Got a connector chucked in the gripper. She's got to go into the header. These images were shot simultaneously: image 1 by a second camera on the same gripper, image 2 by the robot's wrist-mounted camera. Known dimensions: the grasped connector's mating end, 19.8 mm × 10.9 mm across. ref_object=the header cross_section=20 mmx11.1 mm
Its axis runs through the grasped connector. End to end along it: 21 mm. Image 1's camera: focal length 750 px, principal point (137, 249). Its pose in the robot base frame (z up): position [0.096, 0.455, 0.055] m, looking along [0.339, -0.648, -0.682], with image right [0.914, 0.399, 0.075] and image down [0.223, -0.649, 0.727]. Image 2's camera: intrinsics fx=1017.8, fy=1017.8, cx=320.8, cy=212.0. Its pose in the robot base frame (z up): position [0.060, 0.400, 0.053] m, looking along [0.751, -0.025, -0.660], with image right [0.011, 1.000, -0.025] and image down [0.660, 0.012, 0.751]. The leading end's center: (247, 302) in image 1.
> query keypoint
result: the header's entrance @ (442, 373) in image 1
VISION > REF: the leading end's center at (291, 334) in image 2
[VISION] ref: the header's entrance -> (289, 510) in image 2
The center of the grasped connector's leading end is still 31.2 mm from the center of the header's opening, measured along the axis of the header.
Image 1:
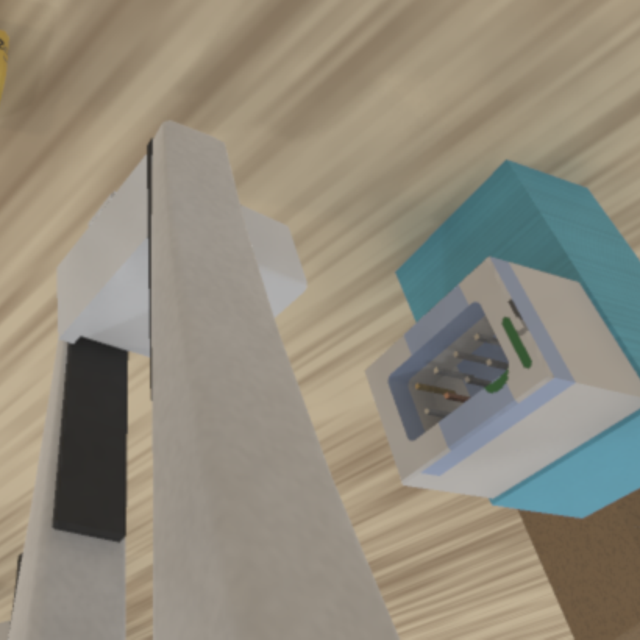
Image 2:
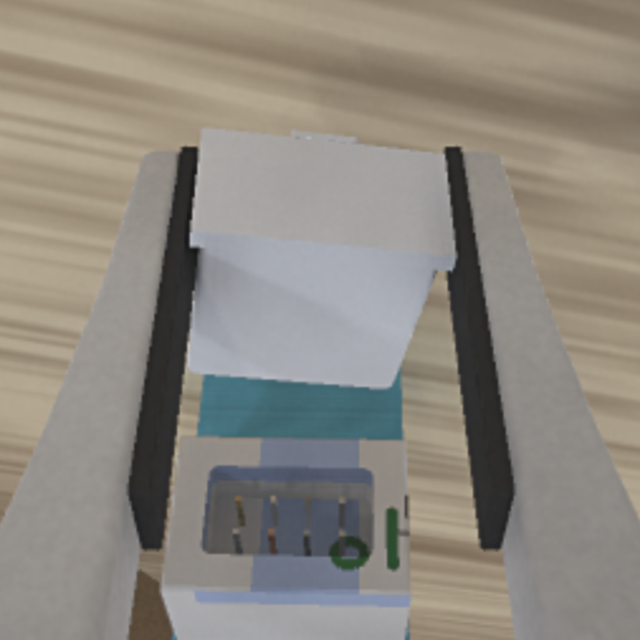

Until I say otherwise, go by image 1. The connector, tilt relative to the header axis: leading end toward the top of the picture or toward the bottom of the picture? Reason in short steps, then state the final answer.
Leading end at (247, 302)
20 mm back along its center line: (112, 251)
If it were straight, that would be at (100, 268)
The difference has a component of 19.0 px toward the top of the picture
At about 8.61 px/mm, that's 19.0 / 8.61 = 2.2 mm
Its rear end leans asin(2.2 / 20) = 6° that way, so its leading end points toward the bottom of the picture
Answer: down
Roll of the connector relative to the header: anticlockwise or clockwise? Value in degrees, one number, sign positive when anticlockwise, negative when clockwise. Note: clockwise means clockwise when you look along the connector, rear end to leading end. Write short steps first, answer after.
Across its leading end, its midline runs from (201, 345) to (299, 254)
Matched to the header, that would run from (200, 344) to (299, 255)
So it's rolled about 1° anticlockwise
Answer: 1
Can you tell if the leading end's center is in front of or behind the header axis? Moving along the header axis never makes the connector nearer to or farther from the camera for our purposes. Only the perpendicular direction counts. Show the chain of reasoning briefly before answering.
Image 1: leading end at (247, 302), header at (442, 373)
Image 2: leading end at (291, 334), header at (289, 510)
Let g be the gap along the axis, d the offset away from image 1's camera, and s the offset downward in image 1
s ≈ -3.5 mm
In image 1 it looks 23.8 mm out along the axis: 0.73 g + 0.69 d + 0.01 s = 23.8
In image 2 it looks 1.6 mm across the axis (right is positive): -0.64 d - 0.77 s = 1.6
Solving: g = 31.0 mm, d = 1.7 mm
Answer: behind
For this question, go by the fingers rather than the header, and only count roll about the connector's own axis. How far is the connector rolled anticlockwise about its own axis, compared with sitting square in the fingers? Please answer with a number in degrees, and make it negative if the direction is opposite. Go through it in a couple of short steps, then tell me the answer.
Across its leading end, its midline runs from (201, 345) to (299, 254)
Square in the fingers, that would run from (201, 345) to (299, 254)
So it's rolled about 0°
Answer: 0
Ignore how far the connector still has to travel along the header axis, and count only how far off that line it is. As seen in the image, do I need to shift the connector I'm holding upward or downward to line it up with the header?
downward
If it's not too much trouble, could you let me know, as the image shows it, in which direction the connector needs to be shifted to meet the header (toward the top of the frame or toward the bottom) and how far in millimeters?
Toward the bottom of the frame, 3.5 mm
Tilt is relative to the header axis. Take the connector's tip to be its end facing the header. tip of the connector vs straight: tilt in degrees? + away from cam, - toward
+7°
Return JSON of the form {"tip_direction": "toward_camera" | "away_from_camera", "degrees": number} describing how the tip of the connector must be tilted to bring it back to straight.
{"tip_direction": "toward_camera", "degrees": 7}
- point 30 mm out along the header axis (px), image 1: (256, 332)
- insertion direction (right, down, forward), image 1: [0.91, 0.22, 0.34]
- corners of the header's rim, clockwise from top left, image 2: (209, 465), (373, 468), (374, 557), (200, 554)
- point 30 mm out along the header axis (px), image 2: (278, 373)
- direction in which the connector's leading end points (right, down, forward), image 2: [-0.15, 0.65, 0.75]
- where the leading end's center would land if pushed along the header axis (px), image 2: (300, 481)
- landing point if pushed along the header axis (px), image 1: (439, 346)
